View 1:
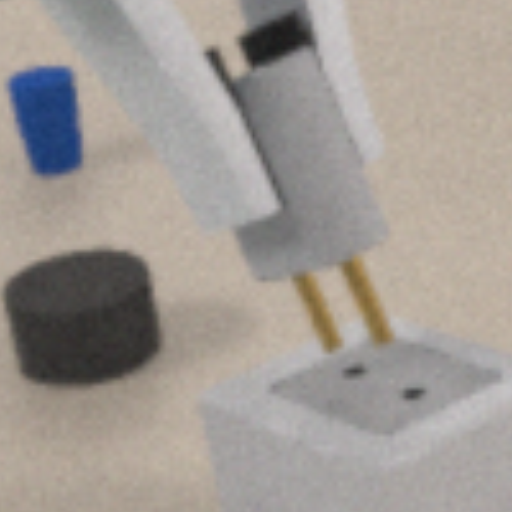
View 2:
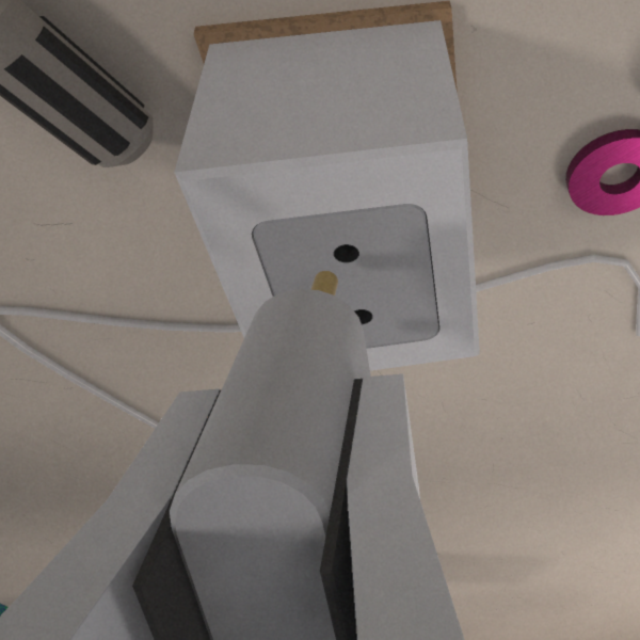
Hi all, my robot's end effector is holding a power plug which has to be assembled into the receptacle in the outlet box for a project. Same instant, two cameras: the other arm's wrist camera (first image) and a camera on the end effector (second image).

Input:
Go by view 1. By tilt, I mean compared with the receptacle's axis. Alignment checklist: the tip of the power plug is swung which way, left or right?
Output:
right
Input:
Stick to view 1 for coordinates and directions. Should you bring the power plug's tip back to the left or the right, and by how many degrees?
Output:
The left, 14°
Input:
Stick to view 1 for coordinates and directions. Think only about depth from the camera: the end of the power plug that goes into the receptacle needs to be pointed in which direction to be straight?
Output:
Away from the camera
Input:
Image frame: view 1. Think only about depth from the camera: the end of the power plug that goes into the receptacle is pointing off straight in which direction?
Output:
Toward the camera
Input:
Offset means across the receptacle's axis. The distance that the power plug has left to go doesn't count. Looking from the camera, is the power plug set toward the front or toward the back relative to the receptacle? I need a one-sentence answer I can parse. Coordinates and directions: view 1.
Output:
It is set toward the front.
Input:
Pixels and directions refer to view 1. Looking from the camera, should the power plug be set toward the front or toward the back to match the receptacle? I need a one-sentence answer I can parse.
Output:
It should be set toward the back.
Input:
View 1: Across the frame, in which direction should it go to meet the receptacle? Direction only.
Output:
right
